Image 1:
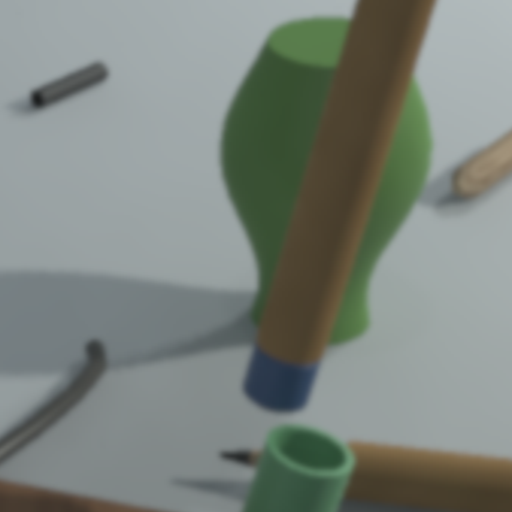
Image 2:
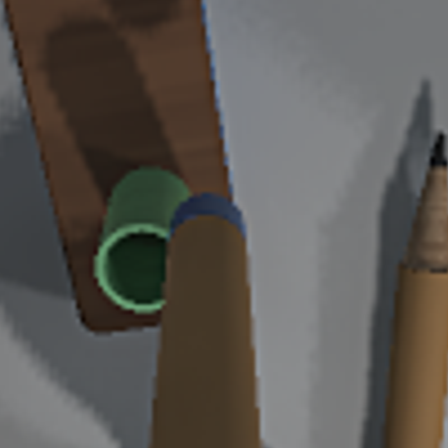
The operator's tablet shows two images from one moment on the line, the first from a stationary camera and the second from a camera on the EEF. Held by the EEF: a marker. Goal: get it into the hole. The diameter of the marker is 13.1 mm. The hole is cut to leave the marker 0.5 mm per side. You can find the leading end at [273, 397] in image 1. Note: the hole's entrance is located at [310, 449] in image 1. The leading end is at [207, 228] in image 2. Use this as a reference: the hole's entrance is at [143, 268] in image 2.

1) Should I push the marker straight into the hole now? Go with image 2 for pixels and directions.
Not yet. Shift the marker 10.7 mm left and 9.5 mm farther from the camera. Then guide it straight in.
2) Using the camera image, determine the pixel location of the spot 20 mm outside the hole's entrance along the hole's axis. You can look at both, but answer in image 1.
[342, 360]
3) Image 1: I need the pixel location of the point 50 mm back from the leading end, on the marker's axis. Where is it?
[345, 165]
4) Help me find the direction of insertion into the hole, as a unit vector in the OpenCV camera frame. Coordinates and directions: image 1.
[-0.18, 0.82, 0.55]
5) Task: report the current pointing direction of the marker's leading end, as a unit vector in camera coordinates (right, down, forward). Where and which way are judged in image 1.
[-0.16, 0.82, 0.54]
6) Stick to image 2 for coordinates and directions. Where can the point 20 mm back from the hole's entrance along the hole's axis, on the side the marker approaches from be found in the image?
[136, 318]
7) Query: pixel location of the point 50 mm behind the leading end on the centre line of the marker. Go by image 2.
[206, 358]
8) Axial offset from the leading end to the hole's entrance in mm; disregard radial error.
2.1 mm
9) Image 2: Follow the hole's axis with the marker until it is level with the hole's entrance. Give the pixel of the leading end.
[207, 223]
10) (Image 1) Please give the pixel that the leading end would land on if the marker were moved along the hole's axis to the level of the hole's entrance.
[270, 406]
